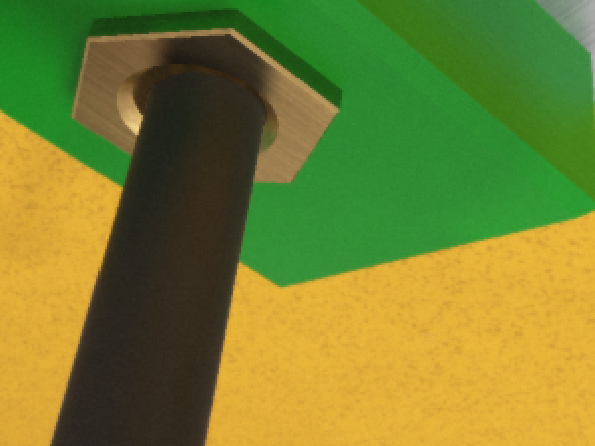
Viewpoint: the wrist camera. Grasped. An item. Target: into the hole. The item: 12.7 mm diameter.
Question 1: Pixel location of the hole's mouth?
(196, 116)
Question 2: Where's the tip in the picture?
(205, 109)
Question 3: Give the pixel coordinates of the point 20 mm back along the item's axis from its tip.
(166, 279)
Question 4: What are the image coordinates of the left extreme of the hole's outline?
(129, 100)
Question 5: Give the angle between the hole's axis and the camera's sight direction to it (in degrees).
56 degrees
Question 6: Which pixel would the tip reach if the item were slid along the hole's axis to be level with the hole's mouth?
(207, 101)
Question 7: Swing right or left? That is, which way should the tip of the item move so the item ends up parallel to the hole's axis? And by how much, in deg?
0 degrees
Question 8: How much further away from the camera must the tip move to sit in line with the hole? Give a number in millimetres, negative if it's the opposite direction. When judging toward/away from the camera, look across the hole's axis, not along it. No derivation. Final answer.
3
